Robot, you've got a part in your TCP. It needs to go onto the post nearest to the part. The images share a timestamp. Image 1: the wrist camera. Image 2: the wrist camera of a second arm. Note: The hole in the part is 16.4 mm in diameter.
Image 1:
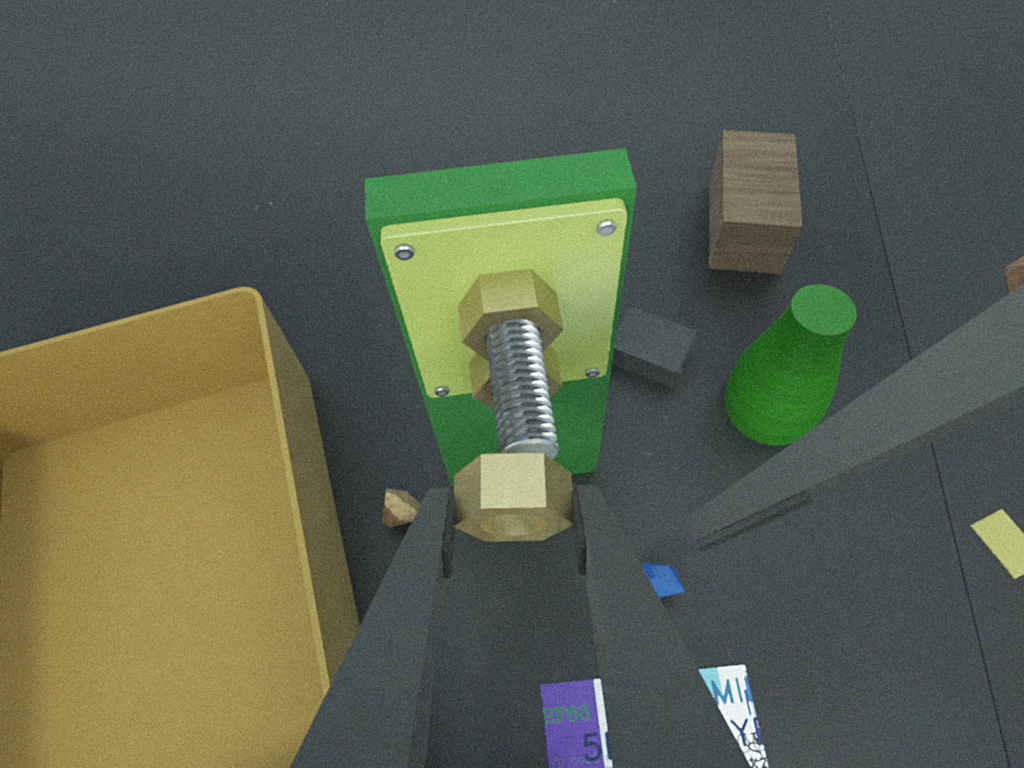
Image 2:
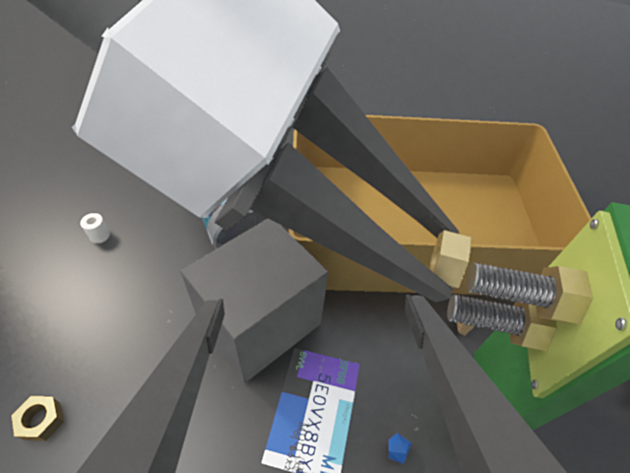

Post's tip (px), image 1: [529, 455]
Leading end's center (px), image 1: [512, 473]
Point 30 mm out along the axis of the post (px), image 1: [545, 569]
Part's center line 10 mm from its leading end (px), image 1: [513, 511]
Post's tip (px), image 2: [471, 277]
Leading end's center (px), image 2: [462, 263]
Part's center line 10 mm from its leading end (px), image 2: [442, 258]
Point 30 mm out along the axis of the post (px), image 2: [412, 265]
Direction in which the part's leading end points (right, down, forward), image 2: [0.96, 0.26, -0.14]
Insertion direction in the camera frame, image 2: [0.98, 0.19, -0.07]
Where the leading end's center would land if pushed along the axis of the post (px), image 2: [473, 265]
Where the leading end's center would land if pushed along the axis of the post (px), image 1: [510, 452]

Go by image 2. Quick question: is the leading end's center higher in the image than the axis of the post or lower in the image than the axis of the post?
Higher

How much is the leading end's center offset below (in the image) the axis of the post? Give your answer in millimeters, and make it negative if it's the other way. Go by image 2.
-5.9

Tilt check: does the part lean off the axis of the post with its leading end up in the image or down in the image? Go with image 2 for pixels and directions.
Down

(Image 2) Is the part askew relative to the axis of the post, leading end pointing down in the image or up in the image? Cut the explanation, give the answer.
Down

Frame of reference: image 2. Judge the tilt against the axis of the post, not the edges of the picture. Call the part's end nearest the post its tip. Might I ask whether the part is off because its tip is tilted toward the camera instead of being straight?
Yes

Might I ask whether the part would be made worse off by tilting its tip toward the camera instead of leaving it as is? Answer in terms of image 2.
Yes

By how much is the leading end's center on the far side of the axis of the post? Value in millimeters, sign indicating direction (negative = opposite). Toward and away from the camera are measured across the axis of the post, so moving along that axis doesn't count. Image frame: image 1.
-3.3

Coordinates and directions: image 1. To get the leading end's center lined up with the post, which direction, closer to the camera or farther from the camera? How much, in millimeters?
Farther, 3.3 mm
